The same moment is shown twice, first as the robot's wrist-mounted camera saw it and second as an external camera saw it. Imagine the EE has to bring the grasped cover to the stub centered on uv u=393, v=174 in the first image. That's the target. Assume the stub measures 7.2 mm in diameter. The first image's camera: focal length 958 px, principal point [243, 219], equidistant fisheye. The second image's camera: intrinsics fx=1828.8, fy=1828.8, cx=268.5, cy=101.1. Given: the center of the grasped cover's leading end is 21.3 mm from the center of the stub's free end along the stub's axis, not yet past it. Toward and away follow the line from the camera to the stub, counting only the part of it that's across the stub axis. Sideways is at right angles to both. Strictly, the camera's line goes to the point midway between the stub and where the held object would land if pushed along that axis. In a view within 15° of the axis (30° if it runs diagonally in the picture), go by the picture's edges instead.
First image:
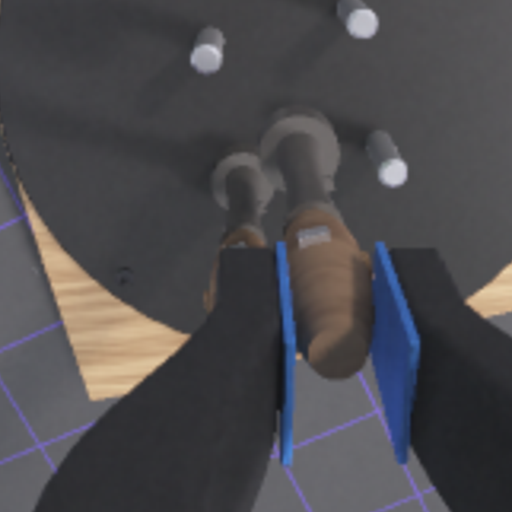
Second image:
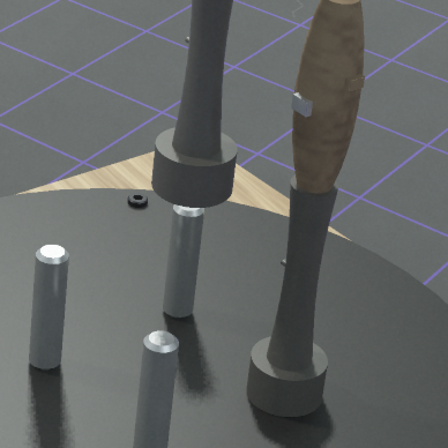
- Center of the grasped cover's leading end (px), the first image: [296, 142]
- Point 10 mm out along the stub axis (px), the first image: [399, 186]
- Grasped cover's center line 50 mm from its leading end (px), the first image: [312, 221]
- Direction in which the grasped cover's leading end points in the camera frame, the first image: [0.00, -0.34, 0.94]
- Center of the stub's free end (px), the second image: [189, 204]
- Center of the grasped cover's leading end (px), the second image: [191, 187]
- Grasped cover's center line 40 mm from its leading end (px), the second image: [210, 13]
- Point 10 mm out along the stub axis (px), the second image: [193, 166]
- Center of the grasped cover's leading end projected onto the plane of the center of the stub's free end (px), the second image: [182, 273]
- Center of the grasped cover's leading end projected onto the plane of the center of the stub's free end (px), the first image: [291, 119]
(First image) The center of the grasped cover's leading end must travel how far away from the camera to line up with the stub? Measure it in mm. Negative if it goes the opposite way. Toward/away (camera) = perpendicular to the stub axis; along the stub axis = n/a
22.0
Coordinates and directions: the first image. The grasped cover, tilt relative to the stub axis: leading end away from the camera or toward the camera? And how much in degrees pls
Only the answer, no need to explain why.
0°
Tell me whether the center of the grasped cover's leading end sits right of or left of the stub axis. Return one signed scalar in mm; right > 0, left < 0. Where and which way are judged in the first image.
-18.6
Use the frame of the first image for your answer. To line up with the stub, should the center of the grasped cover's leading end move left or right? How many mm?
Right, 18.6 mm
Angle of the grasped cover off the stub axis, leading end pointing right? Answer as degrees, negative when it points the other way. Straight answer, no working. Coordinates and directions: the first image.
0
